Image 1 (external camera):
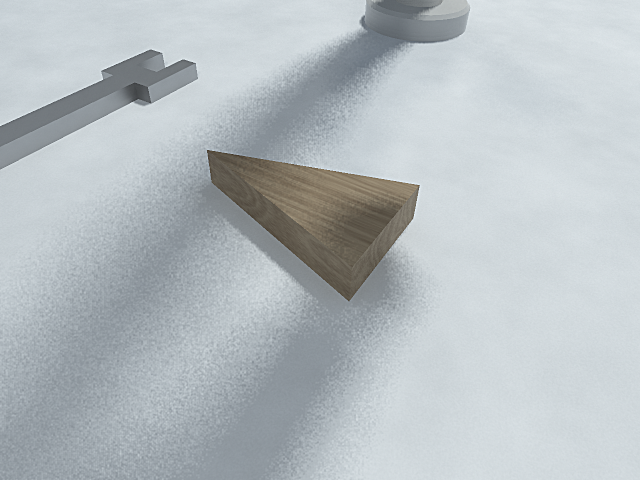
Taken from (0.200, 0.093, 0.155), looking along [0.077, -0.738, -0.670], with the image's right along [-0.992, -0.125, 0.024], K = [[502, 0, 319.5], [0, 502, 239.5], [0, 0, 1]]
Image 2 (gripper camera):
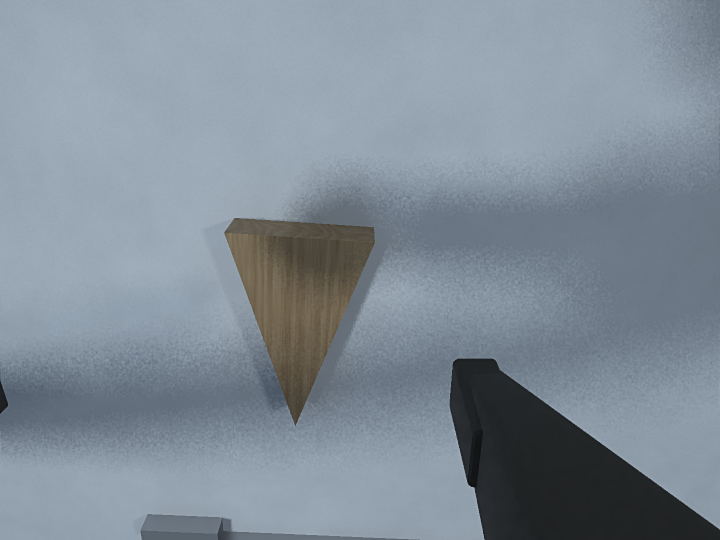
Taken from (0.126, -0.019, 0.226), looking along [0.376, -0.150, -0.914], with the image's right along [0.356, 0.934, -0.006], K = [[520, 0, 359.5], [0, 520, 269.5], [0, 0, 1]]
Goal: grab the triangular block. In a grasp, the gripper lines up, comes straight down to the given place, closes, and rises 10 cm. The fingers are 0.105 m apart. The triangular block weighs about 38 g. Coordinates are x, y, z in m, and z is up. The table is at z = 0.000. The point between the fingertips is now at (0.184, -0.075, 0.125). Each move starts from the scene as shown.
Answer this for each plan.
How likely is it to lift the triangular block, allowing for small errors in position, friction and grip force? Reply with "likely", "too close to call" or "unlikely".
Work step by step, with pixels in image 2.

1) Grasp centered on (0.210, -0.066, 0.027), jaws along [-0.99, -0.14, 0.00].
Open fingertips: (261, 177) and (386, 375)
Their height above the table: 0.027 m
Way in: clear.
Between the pads: nothing. They close 0.007 m short of it.
Answer: unlikely

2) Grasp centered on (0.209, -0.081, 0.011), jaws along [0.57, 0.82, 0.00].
Open fingertips: (185, 252) and (412, 304)
Their height above the table: 0.011 m
Way in: clear.
The fingers overlap it by 0.009 m from their tips.
Width at the pads: 0.052 m
Once gripped, the pads press on it about 20° from head-on.
Weight: about 38 g
Center of mass: (300, 297), 0.011 m horizontally from the middle of where it's gripped
The pads can hold that.
Answer: likely
